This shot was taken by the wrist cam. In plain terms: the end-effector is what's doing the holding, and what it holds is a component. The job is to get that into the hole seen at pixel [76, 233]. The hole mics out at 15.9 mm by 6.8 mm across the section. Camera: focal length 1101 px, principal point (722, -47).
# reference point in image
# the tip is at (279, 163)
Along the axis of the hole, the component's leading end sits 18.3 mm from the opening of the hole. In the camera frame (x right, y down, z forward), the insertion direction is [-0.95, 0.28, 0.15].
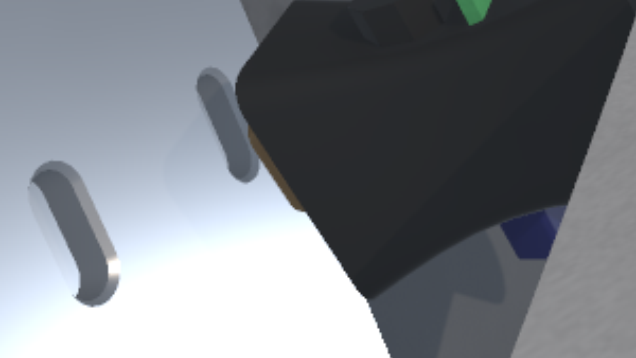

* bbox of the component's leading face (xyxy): [248, 115, 309, 211]
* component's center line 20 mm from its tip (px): (426, 120)
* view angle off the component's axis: 57.0°
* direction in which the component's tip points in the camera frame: [-0.94, 0.29, 0.16]
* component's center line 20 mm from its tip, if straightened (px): (427, 121)
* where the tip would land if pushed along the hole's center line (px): (150, 201)

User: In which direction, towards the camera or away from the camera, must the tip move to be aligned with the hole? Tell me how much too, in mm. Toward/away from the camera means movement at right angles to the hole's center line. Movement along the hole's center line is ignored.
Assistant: 13 mm towards

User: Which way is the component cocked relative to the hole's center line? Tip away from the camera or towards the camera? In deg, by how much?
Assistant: 0.8° away

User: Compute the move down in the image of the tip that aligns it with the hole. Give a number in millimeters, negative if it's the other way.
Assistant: 1

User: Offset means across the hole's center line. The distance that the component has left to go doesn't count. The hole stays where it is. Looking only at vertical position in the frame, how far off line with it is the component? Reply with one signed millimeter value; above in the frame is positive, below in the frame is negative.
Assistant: +1 mm

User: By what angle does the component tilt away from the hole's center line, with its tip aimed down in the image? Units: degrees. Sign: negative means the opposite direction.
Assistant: 0.4

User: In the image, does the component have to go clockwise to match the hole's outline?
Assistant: Yes.
